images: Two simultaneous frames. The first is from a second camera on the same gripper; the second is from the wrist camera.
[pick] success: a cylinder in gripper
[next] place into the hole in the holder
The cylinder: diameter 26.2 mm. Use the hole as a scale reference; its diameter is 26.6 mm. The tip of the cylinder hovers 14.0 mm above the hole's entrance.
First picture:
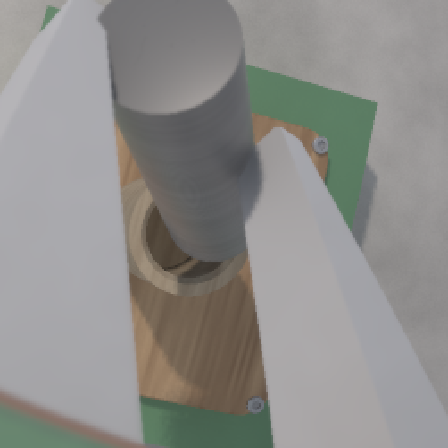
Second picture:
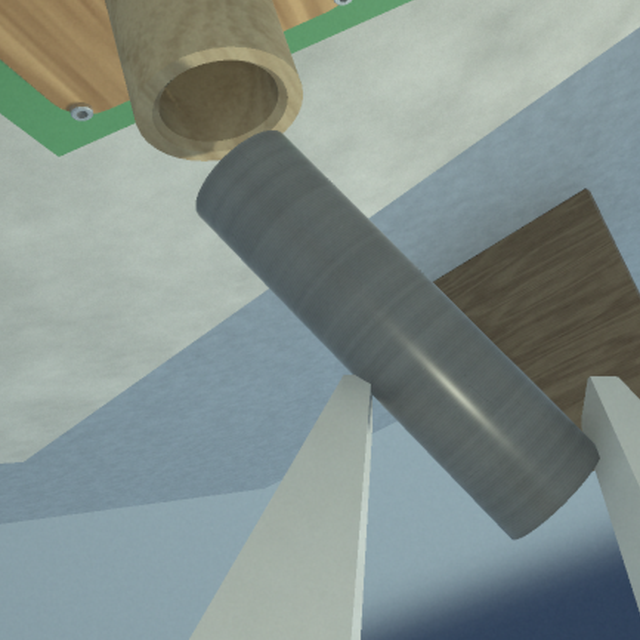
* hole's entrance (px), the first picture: (192, 233)
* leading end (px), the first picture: (214, 215)
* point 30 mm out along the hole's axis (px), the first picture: (219, 237)
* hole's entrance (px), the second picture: (222, 109)
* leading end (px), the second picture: (242, 176)
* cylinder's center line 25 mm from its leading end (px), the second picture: (319, 253)
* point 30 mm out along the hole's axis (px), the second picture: (256, 223)
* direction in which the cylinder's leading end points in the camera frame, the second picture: [-0.70, -0.71, 0.12]
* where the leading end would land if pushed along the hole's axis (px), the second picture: (227, 125)
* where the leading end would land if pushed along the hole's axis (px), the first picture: (201, 215)
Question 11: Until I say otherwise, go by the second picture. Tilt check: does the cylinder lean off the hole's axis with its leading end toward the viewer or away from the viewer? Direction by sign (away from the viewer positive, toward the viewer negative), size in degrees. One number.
-7.0
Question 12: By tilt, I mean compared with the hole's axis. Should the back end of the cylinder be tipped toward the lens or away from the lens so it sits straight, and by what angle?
Toward the lens, 7.0°
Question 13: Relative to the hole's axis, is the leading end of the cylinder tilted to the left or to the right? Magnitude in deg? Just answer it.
26.2 degrees left
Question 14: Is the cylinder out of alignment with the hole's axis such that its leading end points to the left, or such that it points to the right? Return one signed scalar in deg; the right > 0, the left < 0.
-26.2
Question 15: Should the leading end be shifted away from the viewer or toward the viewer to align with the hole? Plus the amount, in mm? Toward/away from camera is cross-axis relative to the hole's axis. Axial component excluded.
6 mm toward
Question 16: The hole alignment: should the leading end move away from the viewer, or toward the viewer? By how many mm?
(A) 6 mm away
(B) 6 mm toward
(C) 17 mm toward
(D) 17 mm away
B
